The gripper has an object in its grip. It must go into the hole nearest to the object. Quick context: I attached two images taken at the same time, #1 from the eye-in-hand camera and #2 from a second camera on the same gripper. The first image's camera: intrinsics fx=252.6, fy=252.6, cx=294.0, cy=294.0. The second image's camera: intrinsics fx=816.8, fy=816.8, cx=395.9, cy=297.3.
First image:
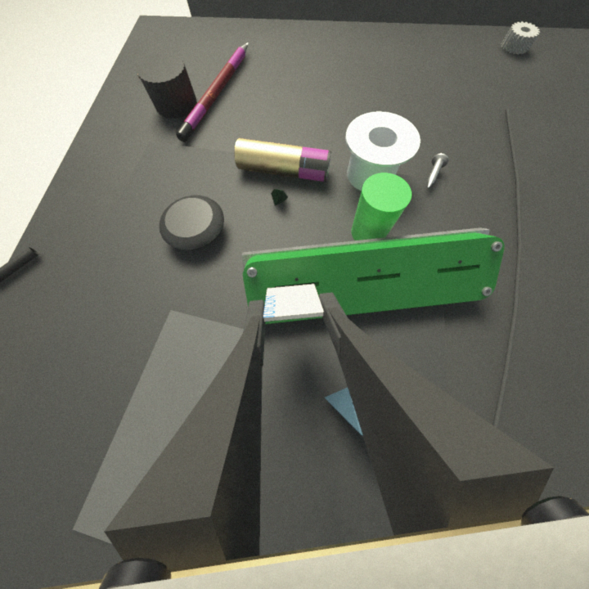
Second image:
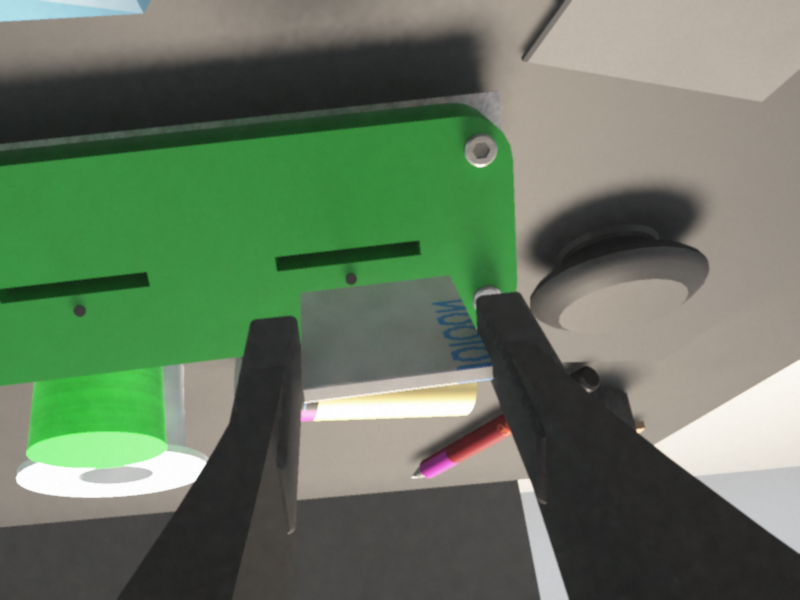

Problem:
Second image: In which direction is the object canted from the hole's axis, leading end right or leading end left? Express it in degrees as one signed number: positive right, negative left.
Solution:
-1
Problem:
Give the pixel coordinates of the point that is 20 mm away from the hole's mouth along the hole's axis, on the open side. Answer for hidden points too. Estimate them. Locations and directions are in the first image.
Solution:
(300, 300)
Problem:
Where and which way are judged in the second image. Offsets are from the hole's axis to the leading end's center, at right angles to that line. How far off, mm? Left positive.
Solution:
-3.6 mm
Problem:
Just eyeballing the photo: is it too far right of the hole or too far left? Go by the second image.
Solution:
It's too far right.
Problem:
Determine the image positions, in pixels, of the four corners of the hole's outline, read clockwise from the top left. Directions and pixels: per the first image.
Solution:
(274, 286), (319, 281), (319, 286), (275, 290)
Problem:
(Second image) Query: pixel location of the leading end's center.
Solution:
(375, 289)
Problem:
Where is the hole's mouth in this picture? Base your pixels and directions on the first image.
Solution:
(297, 286)
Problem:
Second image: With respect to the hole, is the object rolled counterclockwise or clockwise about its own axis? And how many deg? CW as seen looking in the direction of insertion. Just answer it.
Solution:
1° clockwise
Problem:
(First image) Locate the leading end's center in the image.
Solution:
(290, 288)
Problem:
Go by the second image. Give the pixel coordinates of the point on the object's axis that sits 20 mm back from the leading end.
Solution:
(389, 342)
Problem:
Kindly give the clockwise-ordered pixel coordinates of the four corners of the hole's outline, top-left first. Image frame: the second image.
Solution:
(274, 257), (419, 240), (420, 254), (277, 271)
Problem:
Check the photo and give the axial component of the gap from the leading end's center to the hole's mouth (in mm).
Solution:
9.4
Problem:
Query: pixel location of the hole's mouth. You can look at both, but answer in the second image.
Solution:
(348, 255)
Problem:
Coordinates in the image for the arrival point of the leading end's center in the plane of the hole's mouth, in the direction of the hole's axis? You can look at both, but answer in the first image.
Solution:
(290, 282)
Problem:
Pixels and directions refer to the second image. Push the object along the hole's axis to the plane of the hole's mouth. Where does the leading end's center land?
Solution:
(372, 269)
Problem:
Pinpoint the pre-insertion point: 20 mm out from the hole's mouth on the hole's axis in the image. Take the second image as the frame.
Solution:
(353, 301)
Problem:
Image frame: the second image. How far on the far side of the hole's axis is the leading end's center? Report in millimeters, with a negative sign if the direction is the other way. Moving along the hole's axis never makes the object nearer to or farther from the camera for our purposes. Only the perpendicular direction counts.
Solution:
3.0
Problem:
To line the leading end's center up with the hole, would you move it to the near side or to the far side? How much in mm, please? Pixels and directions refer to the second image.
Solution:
3.0 mm to the near side
